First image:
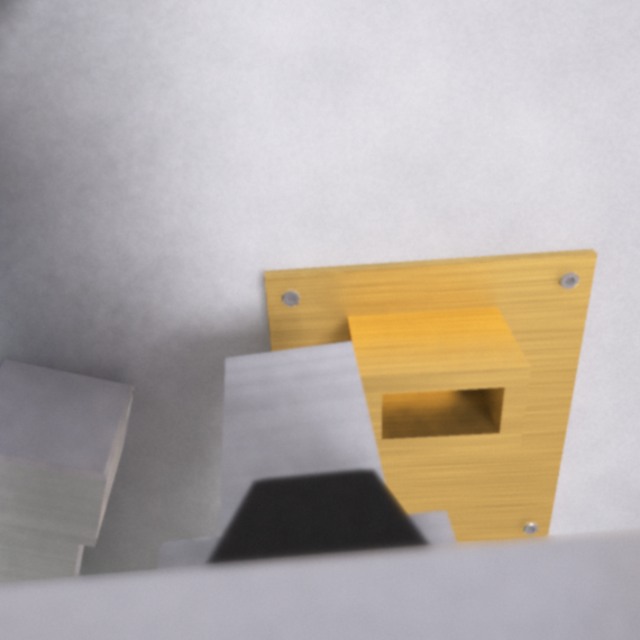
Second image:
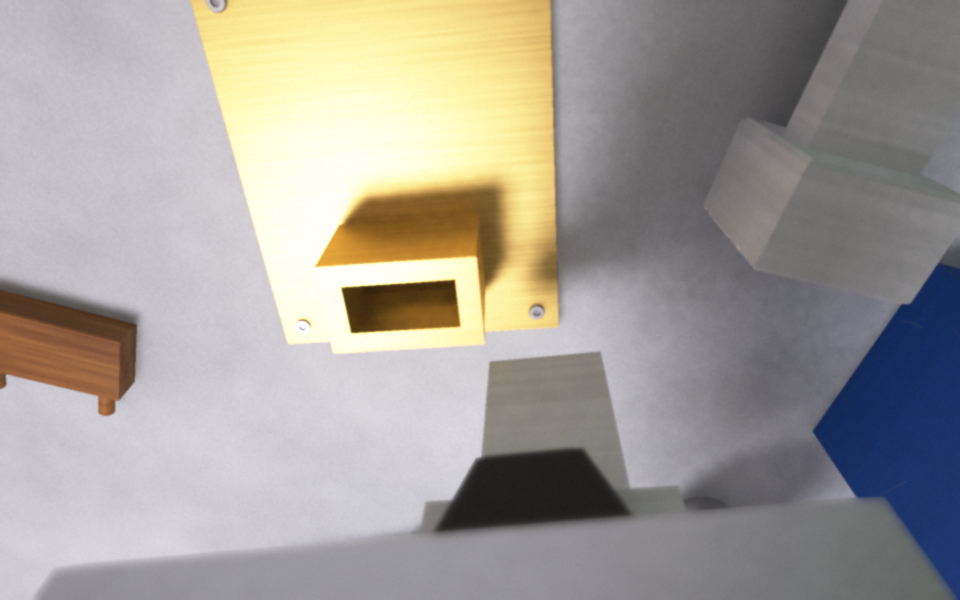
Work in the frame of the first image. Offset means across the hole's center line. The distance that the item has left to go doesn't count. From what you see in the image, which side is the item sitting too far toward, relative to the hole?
The left

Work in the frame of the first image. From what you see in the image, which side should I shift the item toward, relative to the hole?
The right

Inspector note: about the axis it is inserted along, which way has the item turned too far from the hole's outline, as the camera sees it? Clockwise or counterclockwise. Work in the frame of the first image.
counterclockwise

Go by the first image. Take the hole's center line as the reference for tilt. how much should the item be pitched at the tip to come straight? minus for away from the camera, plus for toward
-3°

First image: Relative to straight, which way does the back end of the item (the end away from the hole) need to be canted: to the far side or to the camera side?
Camera side

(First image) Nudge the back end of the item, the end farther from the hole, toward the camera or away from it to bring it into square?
Toward the camera

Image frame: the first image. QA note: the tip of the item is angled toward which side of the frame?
Left

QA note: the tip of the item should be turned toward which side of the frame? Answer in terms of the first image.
Right

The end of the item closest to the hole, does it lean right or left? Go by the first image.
It leans left.

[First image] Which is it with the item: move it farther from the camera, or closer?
Move it farther from the camera, 20 mm.
